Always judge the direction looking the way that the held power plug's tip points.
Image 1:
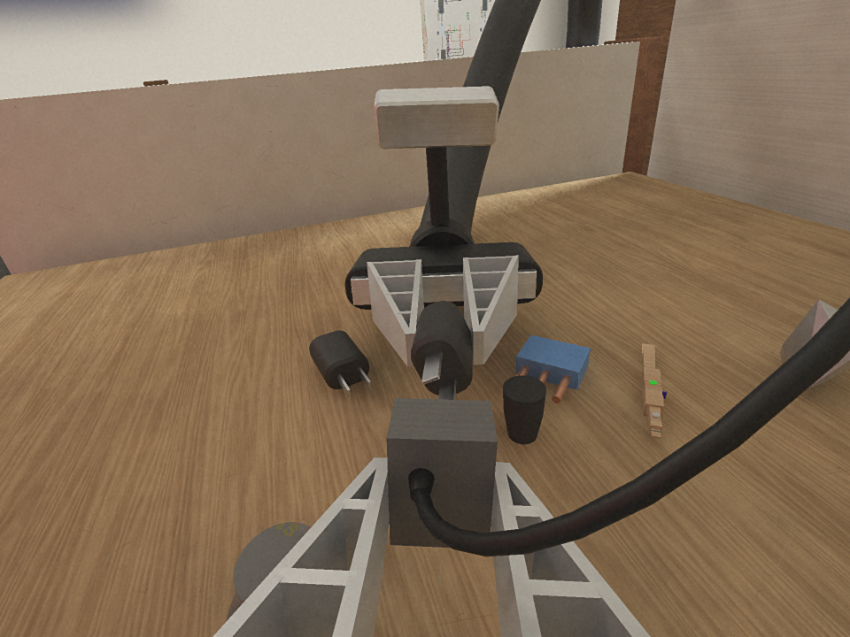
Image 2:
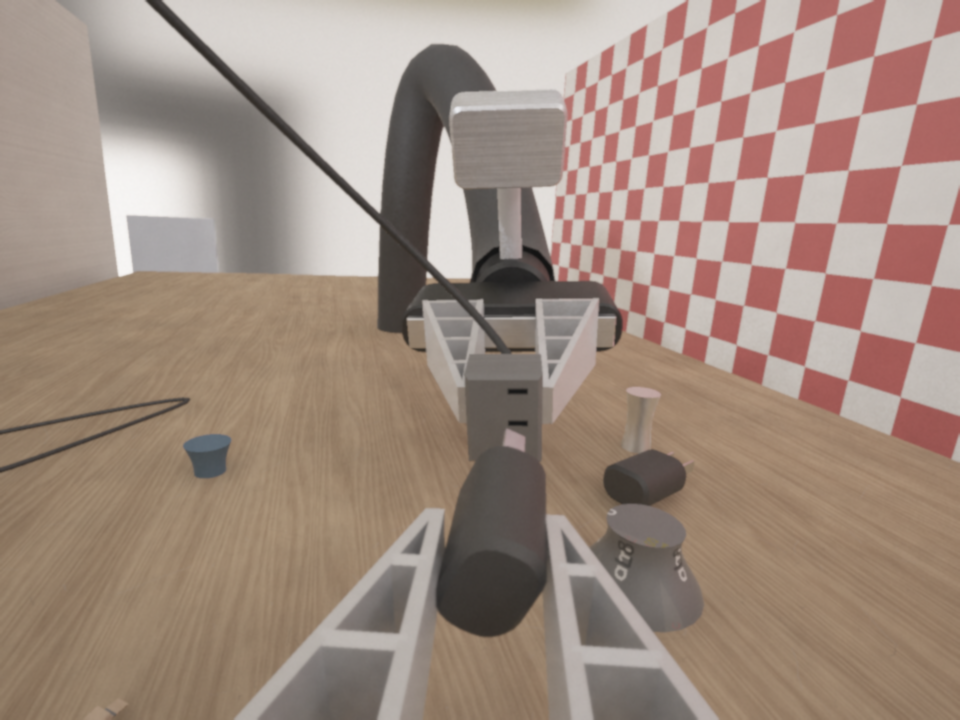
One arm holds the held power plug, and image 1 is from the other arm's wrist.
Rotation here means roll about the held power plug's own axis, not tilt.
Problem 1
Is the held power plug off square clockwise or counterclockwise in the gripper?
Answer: Clockwise

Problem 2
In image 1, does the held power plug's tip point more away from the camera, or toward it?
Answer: Toward
